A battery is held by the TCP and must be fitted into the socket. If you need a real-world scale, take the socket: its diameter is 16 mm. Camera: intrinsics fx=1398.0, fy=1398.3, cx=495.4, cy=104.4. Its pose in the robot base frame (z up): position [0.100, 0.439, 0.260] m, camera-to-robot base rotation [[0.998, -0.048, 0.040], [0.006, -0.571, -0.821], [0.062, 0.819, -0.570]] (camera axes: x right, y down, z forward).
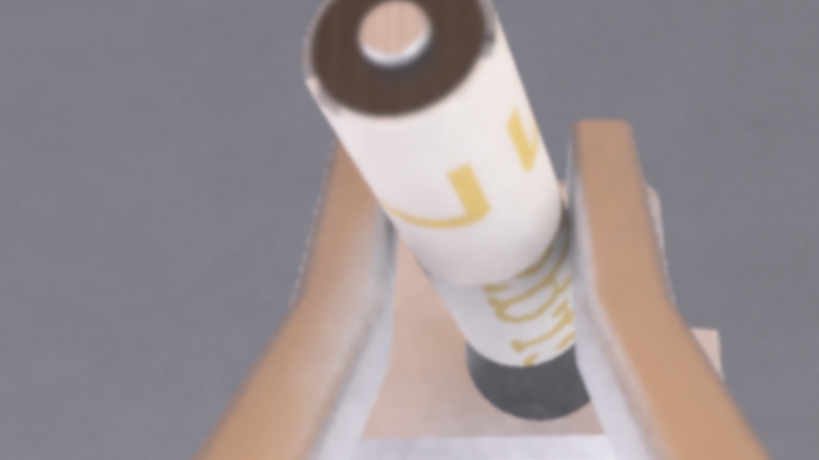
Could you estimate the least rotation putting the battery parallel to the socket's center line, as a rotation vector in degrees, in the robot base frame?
[-4, 0, -12]

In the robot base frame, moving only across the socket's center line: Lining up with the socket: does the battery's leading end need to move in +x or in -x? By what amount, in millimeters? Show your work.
Move right ≈ 1.8 mm, along [0.99, 0.00, 0.13]
Move away from the camera ≈ 0.4 mm, along [0.13, 0.01, -0.99]
x: 1.8 × 0.99 + 0.4 × 0.13 = 1.8 mm
=> +x, 1.8 mm

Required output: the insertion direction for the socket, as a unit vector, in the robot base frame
[0.00, -1.00, -0.01]

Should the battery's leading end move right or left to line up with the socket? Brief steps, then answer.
Leading end at [524, 299], socket at [538, 351]
Gap along the axis ≈ 13.2 mm
Pushed straight in, it lands at [521, 353]
Its miss has a component of 16.1 px left
Scale that way ≈ 9.16 px/mm
Offset = 16.1 / 9.16 = 1.8 mm
=> right

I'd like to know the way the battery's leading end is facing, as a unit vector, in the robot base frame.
[0.21, -0.98, -0.07]

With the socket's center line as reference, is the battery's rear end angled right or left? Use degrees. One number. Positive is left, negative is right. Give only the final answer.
11

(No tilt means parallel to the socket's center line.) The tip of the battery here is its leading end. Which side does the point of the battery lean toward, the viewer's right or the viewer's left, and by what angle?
The viewer's right, 11°

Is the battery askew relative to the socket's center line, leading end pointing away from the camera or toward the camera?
away

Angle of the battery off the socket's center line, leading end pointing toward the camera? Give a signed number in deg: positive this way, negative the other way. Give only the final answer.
-5

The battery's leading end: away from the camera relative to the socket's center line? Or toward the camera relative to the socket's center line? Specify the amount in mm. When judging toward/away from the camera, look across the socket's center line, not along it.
toward, 0.4 mm

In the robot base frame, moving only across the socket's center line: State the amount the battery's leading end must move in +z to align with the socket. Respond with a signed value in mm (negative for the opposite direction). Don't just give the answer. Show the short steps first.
Move right ≈ 1.8 mm, along [0.99, 0.00, 0.13]
Move away from the camera ≈ 0.4 mm, along [0.13, 0.01, -0.99]
z: 1.8 × 0.13 + 0.4 × -0.99 = -0.2 mm
=> -0.2

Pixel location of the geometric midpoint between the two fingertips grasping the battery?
[484, 159]

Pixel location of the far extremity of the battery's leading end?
[527, 234]

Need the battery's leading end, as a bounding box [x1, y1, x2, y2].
[456, 234, 594, 367]

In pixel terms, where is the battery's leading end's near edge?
[521, 367]

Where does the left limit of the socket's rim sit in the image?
[465, 346]

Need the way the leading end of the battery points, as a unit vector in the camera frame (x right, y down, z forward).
[0.20, 0.49, 0.85]
